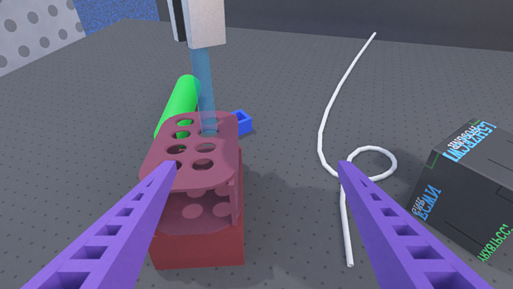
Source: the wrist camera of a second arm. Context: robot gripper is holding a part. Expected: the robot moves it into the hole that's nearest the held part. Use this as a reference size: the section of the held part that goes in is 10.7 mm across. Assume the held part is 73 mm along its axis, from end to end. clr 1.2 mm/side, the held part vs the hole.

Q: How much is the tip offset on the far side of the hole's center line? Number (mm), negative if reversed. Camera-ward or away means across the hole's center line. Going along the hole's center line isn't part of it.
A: 0.3

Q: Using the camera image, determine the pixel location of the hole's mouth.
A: (208, 132)

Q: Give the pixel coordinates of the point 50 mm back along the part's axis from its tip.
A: (200, 59)

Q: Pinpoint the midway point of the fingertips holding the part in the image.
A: (199, 41)

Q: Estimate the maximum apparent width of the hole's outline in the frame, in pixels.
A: 19 px

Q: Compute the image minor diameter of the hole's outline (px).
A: 9 px

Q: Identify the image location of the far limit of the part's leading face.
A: (209, 128)

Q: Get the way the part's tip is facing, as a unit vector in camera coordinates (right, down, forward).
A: [0.03, 0.85, 0.53]

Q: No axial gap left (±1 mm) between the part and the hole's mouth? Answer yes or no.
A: yes

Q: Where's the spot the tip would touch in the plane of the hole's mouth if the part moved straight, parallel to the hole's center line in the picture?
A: (209, 131)
